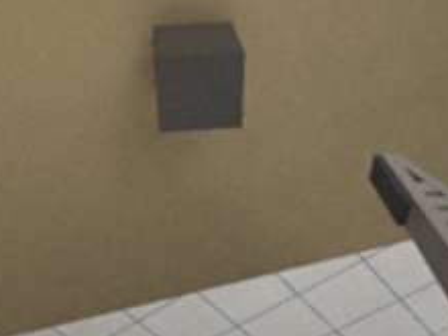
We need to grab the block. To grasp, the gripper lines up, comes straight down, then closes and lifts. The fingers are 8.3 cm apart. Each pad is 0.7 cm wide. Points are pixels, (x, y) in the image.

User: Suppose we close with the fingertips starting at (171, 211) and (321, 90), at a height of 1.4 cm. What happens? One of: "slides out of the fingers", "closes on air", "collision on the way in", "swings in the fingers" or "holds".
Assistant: closes on air
